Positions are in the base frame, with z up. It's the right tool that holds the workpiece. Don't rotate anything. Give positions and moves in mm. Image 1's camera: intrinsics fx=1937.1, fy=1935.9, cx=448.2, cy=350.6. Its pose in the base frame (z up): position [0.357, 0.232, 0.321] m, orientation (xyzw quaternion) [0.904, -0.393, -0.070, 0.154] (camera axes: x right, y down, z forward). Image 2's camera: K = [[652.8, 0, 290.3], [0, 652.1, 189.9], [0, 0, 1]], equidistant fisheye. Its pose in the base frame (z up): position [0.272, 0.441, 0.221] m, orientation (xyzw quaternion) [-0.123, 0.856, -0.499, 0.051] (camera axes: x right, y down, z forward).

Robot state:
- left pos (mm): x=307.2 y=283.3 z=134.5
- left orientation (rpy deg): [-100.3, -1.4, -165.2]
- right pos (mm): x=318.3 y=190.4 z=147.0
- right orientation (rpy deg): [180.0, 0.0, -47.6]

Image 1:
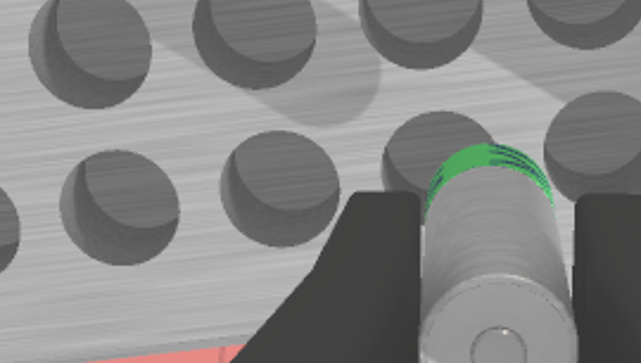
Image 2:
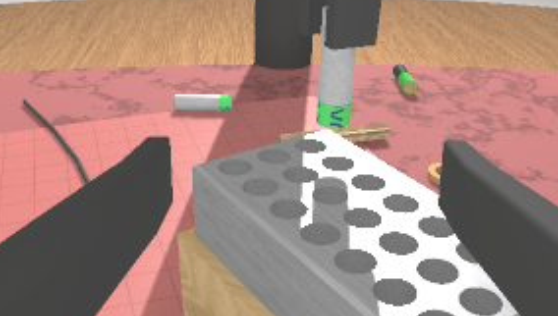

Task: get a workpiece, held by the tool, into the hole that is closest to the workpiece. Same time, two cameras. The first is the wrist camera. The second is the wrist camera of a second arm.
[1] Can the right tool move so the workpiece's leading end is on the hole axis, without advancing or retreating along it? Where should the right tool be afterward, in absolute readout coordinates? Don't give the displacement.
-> x=314.2 y=194.2 z=147.0

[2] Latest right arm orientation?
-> [180.0, 0.0, -47.6]
